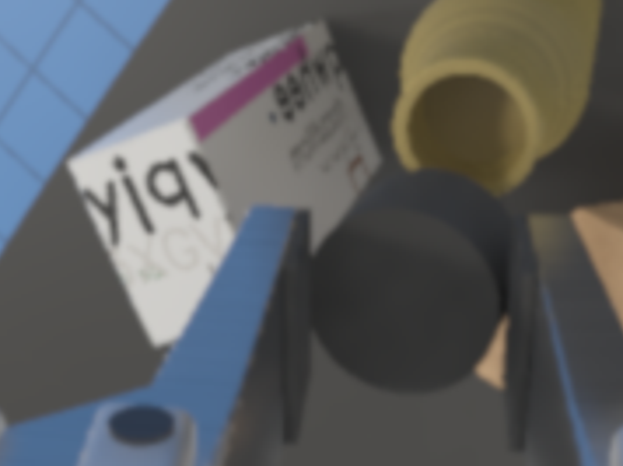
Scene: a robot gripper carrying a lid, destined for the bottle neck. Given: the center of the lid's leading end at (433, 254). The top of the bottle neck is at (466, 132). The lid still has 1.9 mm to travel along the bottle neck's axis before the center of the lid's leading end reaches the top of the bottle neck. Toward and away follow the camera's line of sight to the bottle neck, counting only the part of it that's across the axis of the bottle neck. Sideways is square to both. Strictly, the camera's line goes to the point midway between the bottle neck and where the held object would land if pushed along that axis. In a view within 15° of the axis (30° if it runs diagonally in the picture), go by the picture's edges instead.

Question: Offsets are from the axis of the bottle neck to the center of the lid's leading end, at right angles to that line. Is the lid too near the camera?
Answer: No
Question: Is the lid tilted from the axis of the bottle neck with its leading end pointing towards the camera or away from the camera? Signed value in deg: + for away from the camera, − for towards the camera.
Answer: +0.9
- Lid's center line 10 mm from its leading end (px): (412, 285)
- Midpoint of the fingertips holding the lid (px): (409, 296)
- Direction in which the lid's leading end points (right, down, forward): [0.25, -0.20, 0.95]
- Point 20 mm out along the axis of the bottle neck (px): (436, 190)
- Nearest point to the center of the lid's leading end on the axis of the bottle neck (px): (463, 137)
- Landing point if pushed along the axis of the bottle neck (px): (436, 248)
